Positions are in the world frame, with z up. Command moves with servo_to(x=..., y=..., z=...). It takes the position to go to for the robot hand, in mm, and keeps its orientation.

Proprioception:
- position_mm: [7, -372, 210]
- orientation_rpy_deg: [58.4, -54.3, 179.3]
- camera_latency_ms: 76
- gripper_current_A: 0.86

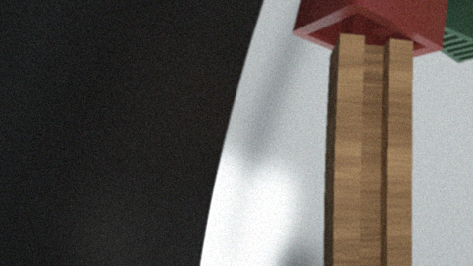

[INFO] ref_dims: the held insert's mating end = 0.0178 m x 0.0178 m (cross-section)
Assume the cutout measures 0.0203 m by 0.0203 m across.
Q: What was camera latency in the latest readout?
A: 76 ms
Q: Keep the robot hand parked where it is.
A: servo_to(x=7, y=-372, z=210)
